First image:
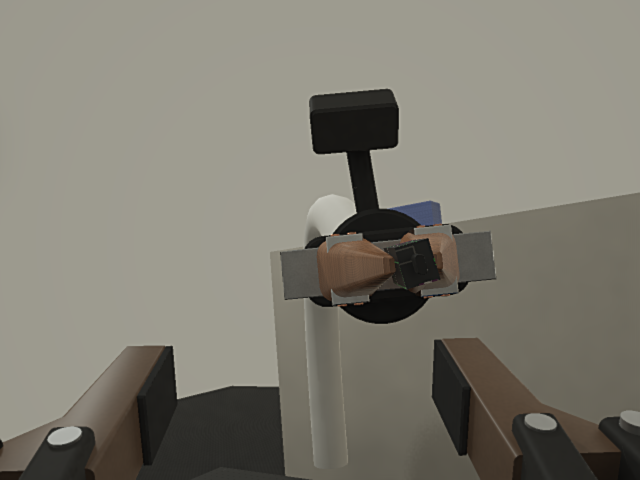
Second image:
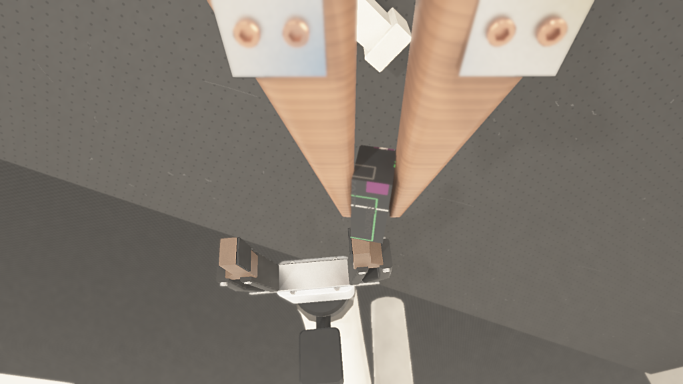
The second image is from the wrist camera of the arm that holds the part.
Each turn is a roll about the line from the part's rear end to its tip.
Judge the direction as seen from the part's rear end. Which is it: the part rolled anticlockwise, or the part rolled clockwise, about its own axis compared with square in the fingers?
clockwise
